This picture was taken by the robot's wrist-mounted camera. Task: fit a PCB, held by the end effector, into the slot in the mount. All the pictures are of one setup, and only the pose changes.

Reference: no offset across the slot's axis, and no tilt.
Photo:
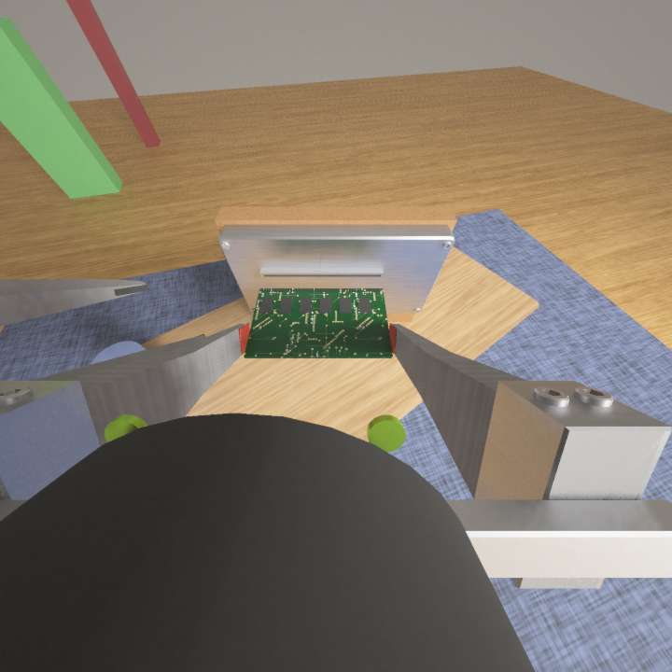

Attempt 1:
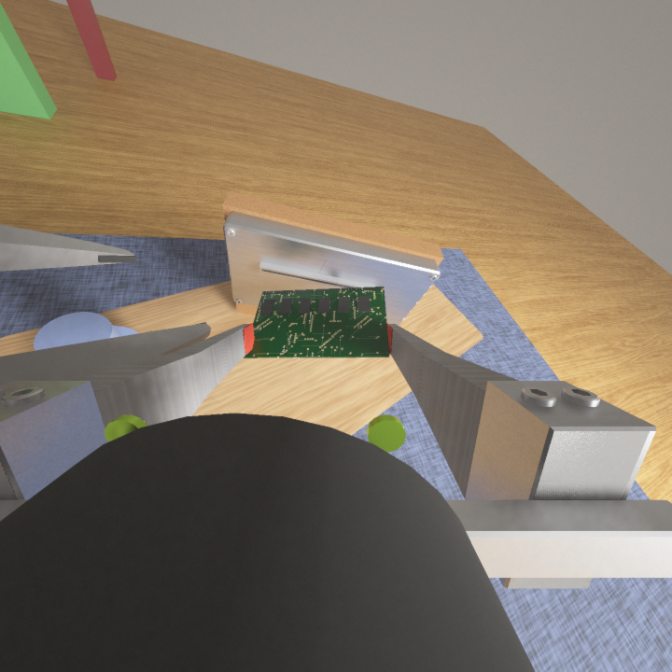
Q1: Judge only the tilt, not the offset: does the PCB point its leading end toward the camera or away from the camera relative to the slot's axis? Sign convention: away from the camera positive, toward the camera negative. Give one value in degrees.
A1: 0

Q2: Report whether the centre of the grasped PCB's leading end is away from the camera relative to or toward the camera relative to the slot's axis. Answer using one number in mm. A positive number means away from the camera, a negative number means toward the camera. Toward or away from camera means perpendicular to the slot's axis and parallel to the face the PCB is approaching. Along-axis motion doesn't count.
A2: -7.6

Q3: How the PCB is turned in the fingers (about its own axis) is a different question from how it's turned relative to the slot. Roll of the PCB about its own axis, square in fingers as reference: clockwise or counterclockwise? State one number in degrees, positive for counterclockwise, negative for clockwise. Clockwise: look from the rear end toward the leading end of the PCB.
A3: +6

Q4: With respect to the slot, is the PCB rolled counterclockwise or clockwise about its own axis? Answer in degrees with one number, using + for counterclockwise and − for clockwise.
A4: +21
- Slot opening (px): (320, 281)
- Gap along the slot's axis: 16.1 mm

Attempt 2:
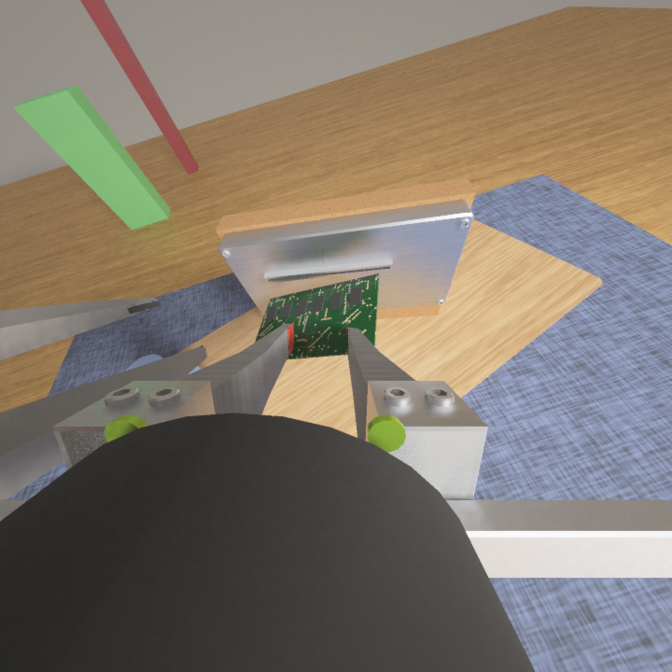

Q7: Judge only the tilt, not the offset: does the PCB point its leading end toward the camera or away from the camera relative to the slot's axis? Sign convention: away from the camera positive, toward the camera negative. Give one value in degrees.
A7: -2

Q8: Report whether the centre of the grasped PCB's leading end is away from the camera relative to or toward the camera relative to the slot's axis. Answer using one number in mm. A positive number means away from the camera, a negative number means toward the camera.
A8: +7.5

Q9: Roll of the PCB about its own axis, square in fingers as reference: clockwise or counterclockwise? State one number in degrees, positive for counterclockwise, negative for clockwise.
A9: +26

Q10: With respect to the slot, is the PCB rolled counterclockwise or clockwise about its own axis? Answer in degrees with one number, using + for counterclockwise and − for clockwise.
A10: +16
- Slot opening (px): (325, 274)
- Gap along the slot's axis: 7.1 mm

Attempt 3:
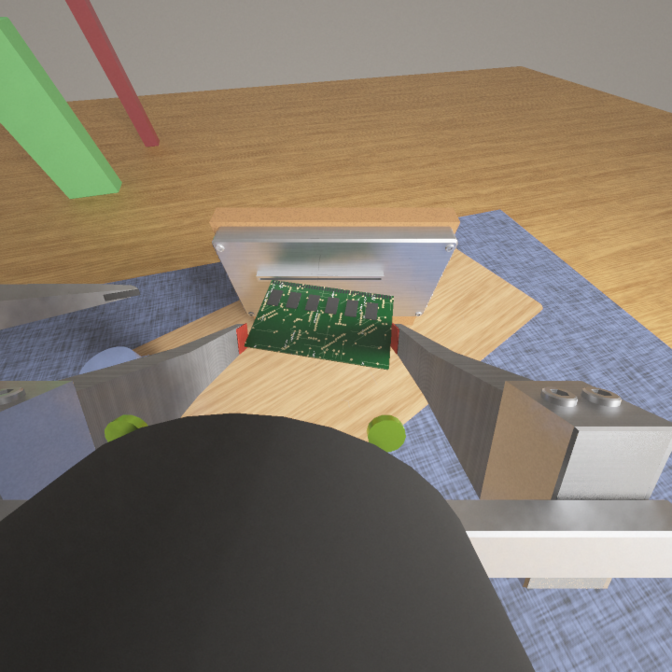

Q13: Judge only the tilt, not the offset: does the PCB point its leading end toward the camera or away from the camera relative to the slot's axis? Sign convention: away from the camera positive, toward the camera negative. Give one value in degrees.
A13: -2

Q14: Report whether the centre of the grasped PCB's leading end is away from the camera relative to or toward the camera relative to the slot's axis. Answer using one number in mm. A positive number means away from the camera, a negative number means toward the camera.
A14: +1.0

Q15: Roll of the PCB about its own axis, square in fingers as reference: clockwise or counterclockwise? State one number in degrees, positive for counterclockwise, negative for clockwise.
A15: 0

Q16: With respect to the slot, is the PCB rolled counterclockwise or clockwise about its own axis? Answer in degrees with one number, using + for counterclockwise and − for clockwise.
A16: 0
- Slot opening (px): (320, 279)
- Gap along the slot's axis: 8.3 mm

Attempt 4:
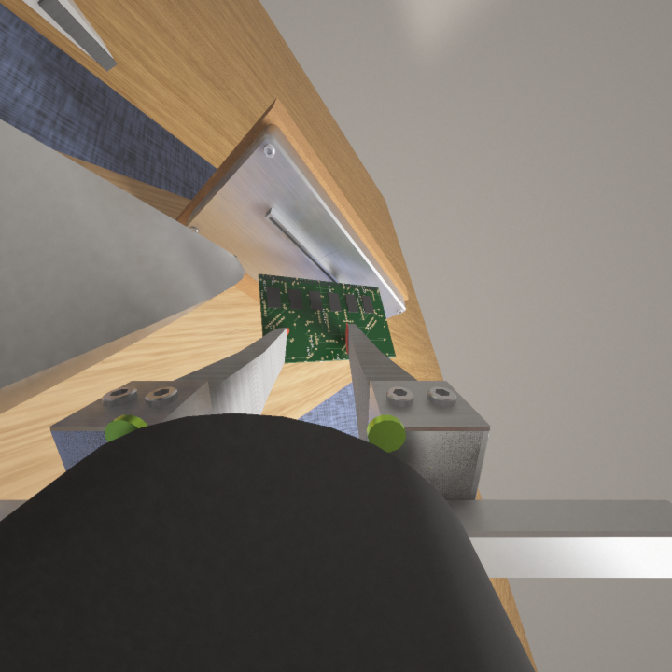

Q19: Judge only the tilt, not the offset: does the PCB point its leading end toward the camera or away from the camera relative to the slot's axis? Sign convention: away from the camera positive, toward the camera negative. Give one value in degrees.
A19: -13

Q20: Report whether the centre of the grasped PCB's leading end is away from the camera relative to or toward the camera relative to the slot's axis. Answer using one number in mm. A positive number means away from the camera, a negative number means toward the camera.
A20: +3.2

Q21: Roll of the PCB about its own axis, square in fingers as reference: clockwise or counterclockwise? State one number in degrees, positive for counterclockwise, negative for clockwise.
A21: -25

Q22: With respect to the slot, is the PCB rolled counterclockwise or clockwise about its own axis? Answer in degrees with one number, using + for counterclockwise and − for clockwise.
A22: +30
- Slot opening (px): (319, 266)
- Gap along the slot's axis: 11.8 mm

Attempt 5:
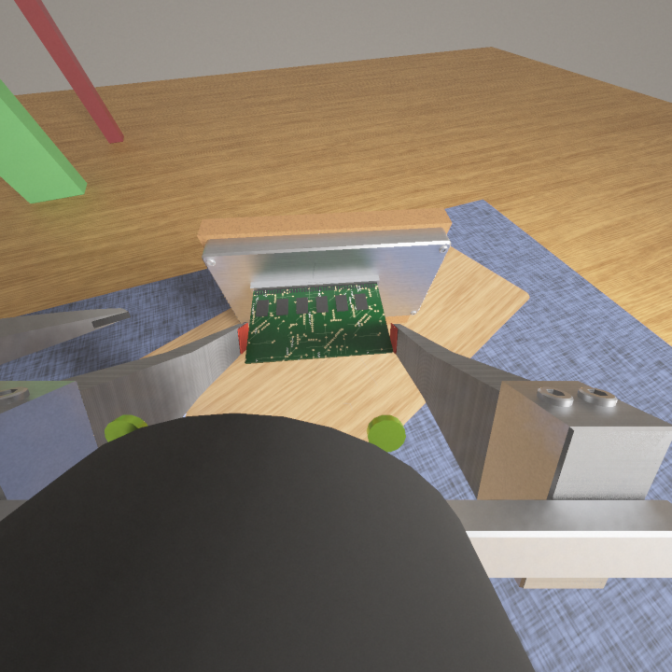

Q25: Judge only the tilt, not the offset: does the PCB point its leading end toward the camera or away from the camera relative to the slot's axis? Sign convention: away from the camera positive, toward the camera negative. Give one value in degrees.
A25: 0

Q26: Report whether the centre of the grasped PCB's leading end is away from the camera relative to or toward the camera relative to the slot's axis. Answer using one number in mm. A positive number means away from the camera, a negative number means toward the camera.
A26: -0.1

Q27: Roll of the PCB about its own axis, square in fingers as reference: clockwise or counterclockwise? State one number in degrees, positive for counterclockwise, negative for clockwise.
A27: 0

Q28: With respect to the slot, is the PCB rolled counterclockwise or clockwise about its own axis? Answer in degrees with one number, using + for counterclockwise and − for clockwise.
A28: 0
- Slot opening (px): (315, 286)
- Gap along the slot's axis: 1.1 mm

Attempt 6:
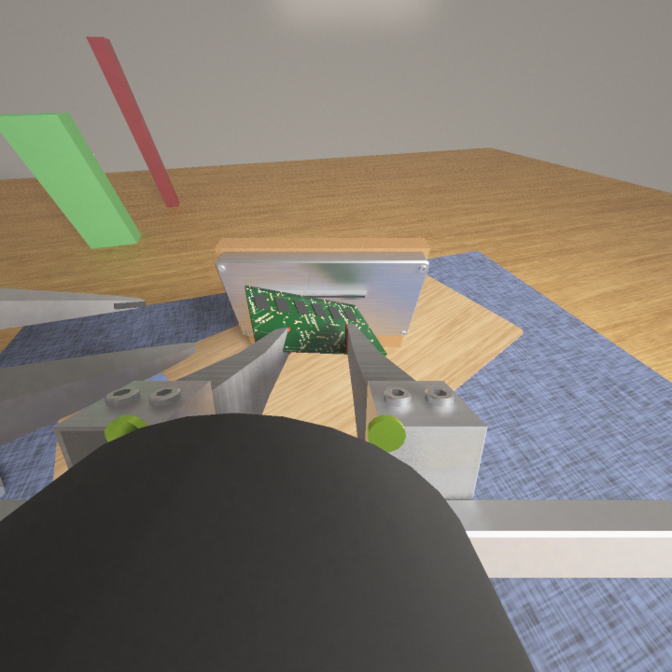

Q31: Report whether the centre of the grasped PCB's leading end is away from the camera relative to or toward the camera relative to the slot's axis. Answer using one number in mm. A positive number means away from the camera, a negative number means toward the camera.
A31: -11.1

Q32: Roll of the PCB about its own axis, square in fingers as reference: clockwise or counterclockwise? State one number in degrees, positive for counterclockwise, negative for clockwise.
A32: -27

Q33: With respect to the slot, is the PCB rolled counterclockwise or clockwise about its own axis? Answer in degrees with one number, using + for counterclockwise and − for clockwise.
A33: -27
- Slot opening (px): (309, 296)
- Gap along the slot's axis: 15.0 mm

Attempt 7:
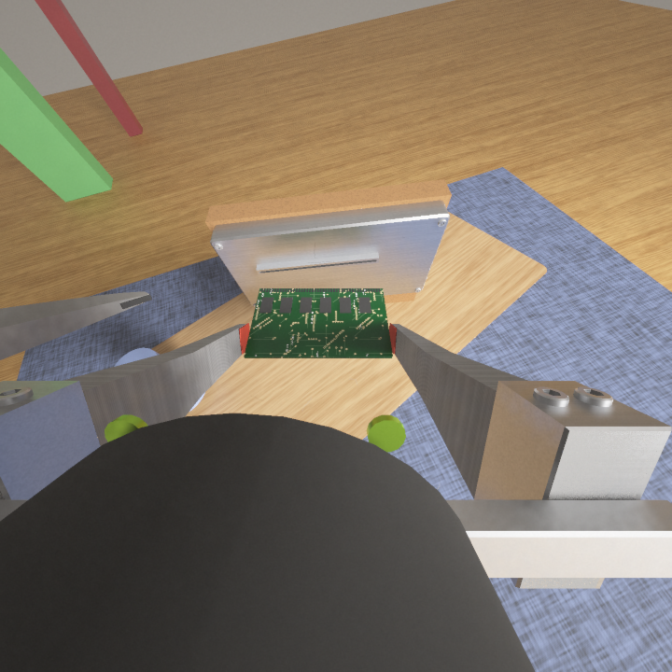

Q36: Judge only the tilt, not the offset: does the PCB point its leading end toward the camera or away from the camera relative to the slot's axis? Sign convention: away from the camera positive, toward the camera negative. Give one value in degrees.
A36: +5

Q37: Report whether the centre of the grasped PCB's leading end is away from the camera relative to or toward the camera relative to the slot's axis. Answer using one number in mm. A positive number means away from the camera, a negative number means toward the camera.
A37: +2.3

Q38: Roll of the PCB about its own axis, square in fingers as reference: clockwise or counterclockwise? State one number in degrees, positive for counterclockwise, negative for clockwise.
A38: 0

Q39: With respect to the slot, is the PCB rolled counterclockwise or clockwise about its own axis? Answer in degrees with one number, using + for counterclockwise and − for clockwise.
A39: -5
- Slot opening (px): (317, 266)
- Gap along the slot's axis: 20.5 mm
